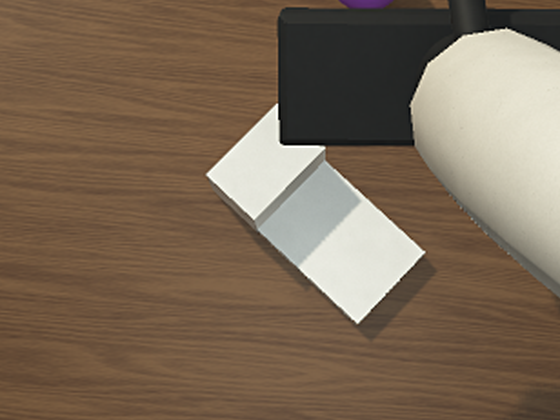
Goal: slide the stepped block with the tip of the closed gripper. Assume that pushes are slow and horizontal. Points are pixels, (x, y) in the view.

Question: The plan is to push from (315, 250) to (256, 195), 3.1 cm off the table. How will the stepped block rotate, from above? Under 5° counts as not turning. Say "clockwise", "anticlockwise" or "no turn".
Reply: clockwise
